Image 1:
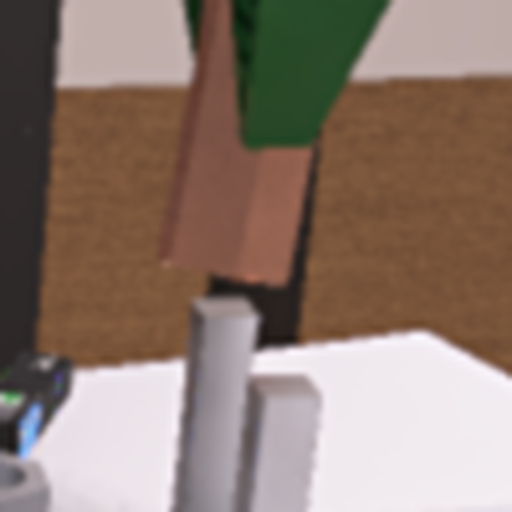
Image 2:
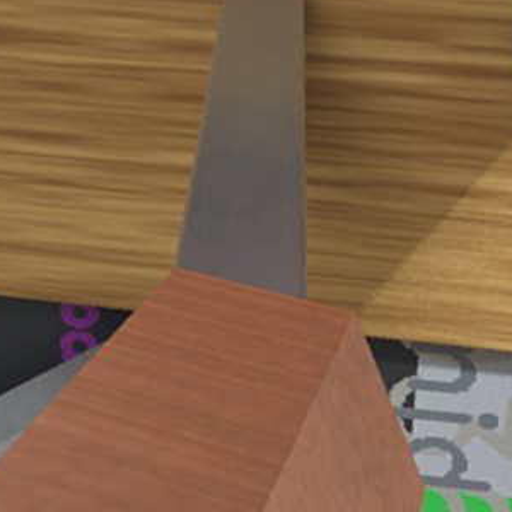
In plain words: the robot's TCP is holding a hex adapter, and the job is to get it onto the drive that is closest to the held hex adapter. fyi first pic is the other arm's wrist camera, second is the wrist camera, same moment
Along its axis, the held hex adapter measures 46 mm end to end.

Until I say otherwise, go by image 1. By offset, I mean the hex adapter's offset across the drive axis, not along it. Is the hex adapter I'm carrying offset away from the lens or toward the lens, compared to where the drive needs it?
It's offset toward the lens.

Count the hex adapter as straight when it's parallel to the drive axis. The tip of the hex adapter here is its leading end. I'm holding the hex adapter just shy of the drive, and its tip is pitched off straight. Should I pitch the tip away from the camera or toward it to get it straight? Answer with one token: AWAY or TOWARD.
AWAY

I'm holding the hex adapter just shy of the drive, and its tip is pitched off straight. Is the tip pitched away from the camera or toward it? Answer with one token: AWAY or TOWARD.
TOWARD

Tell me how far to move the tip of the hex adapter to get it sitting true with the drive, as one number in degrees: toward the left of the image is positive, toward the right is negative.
-6°

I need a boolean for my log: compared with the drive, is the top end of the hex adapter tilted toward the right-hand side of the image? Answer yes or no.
yes

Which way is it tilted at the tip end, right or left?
left

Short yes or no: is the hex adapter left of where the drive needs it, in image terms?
Yes

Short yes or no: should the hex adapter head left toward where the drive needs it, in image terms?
No

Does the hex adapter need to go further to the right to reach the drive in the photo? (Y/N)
Y
